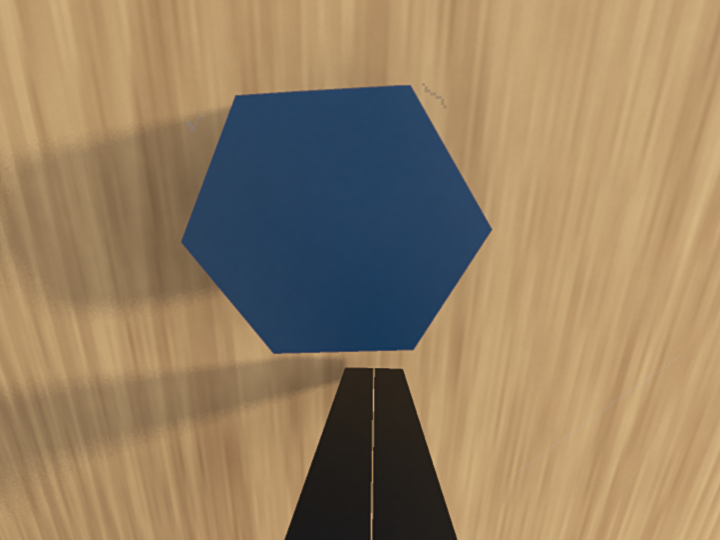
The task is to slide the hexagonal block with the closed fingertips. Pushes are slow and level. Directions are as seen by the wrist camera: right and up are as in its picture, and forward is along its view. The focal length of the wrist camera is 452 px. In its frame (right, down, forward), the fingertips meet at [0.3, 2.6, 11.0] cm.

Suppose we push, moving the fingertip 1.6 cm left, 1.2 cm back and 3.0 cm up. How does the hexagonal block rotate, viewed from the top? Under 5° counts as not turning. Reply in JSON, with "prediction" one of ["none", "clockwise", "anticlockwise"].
{"prediction": "clockwise"}

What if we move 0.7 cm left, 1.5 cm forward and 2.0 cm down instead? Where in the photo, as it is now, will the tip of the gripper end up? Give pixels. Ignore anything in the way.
[346, 436]

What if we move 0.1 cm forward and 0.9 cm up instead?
[373, 338]
